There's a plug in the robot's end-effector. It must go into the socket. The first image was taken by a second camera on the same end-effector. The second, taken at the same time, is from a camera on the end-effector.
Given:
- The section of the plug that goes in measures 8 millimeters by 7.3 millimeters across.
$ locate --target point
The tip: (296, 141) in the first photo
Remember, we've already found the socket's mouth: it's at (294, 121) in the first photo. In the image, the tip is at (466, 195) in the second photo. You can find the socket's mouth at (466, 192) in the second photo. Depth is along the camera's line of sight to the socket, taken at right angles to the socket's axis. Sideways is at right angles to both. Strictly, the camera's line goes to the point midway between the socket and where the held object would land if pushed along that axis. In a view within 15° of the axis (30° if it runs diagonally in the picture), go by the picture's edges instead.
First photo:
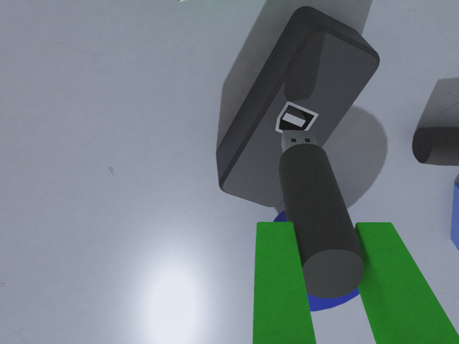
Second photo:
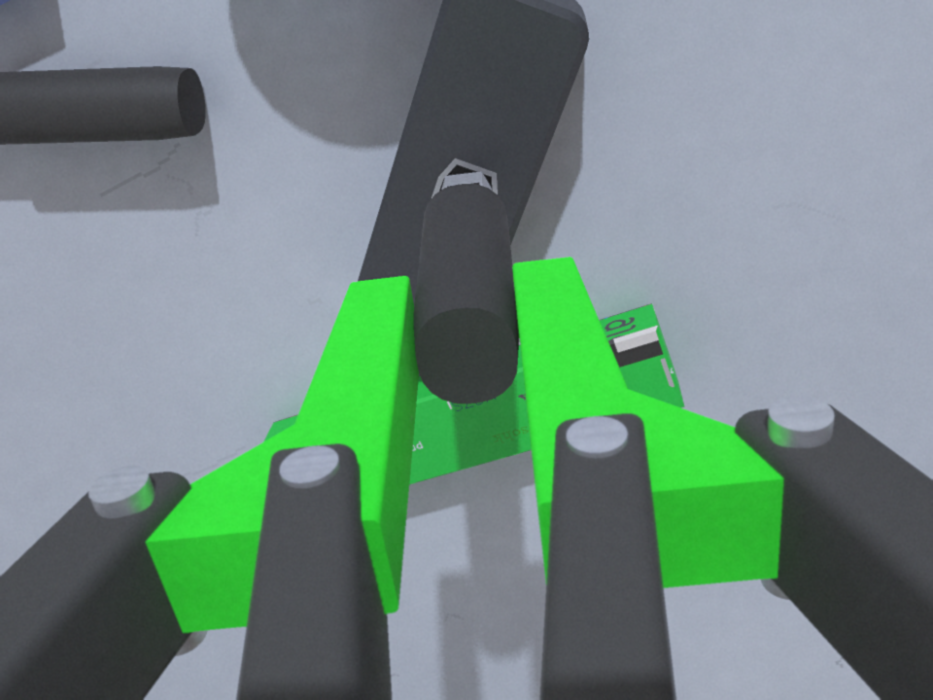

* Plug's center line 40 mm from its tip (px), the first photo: (323, 243)
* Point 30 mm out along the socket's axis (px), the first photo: (321, 187)
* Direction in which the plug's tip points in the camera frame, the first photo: [0.00, -0.54, 0.84]
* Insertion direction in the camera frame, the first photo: [-0.08, -0.59, 0.80]
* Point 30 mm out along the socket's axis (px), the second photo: (447, 262)
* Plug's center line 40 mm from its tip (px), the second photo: (466, 320)
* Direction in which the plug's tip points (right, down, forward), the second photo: [0.00, -0.51, 0.86]
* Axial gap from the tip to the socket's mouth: 7.7 mm
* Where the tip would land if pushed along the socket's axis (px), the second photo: (470, 180)
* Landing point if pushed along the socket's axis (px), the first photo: (290, 127)
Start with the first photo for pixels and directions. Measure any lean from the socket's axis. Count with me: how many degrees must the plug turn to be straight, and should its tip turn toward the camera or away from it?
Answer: 5 degrees, toward the camera.
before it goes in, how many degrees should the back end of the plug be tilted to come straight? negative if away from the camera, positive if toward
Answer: -5°
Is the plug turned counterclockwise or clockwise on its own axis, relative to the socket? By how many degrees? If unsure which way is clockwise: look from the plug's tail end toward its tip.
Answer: Counterclockwise, 26 degrees
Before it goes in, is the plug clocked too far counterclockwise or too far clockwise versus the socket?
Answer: counterclockwise
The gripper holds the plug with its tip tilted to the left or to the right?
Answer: The tip is tilted to the right.
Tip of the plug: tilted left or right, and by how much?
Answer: Right by 3°
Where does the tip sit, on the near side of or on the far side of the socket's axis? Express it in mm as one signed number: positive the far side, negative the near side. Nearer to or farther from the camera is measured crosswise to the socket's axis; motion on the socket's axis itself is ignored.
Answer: +1.4
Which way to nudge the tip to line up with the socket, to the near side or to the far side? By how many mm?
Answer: Near side, 1.4 mm
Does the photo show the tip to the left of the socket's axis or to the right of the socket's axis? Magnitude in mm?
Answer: Left, 1.6 mm
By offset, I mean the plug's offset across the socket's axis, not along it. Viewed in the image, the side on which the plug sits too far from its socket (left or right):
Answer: Left
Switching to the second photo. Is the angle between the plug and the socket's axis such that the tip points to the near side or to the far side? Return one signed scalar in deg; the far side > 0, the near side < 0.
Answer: -1
